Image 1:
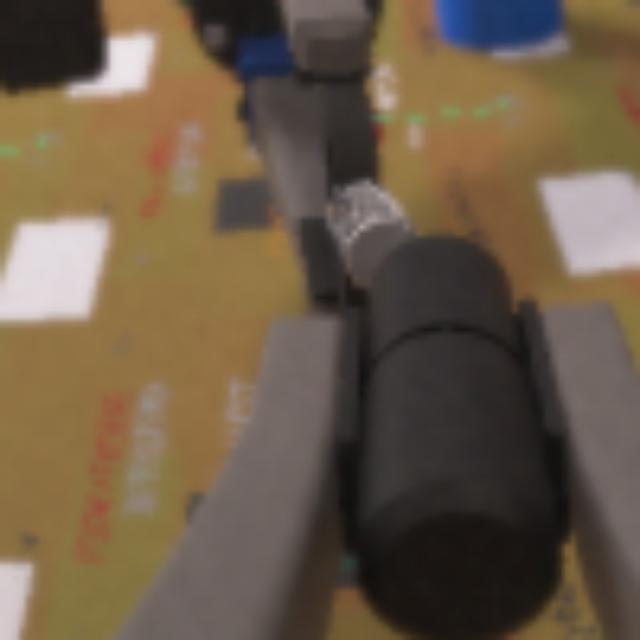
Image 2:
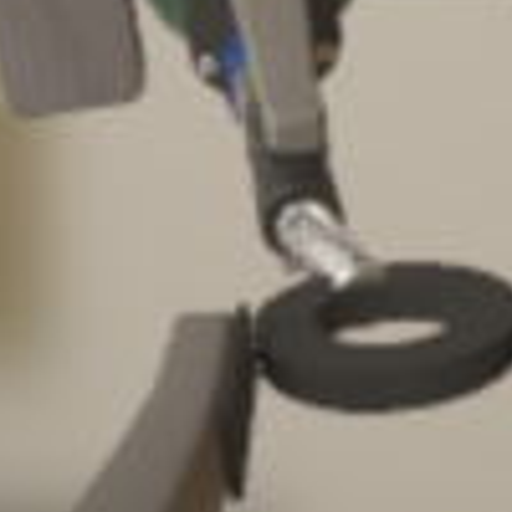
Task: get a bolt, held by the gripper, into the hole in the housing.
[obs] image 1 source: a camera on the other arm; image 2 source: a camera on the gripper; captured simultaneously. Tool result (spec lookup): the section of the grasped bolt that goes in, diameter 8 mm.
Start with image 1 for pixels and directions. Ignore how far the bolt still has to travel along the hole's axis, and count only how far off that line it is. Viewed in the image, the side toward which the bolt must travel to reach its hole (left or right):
Right

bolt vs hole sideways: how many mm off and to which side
5 mm, left

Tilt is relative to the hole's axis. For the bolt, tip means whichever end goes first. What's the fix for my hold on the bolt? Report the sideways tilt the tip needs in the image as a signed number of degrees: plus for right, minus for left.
-6.8°

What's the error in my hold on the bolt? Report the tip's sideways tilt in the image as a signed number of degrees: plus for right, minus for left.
6.8°

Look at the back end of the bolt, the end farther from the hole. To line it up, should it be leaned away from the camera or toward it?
Toward it
